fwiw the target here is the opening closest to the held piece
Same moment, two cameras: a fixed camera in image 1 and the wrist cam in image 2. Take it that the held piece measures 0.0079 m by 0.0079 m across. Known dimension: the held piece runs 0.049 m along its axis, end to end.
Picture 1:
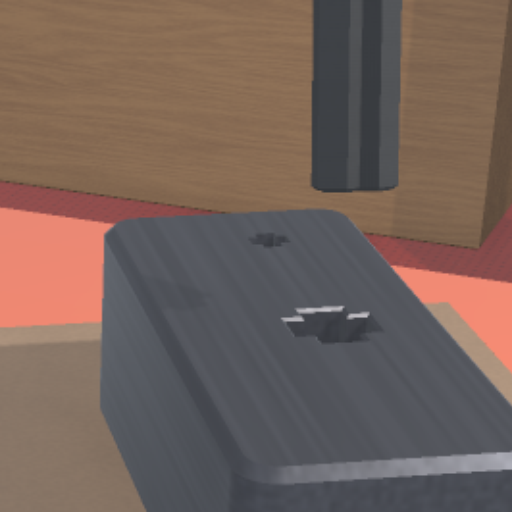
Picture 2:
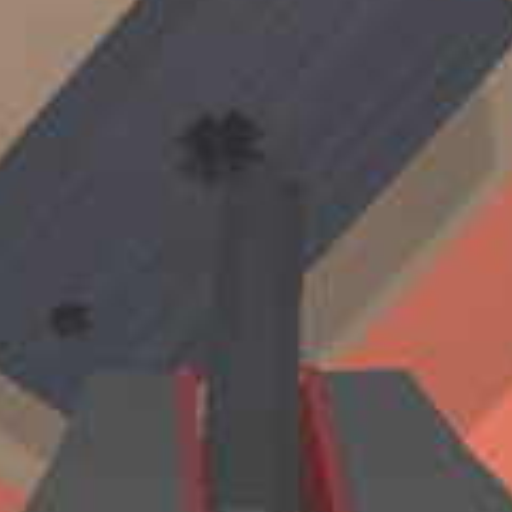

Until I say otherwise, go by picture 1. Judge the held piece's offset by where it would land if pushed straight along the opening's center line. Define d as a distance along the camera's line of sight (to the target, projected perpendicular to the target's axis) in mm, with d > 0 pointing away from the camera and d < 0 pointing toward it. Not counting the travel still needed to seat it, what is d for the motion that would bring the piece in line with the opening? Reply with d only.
3.0
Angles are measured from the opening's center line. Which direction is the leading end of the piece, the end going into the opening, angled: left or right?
right
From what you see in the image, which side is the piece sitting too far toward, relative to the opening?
The right
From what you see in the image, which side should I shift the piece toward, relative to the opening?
The left
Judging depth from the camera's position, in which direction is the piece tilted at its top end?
Away from the camera's position
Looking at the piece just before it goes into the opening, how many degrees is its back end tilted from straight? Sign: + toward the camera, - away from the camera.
-14°
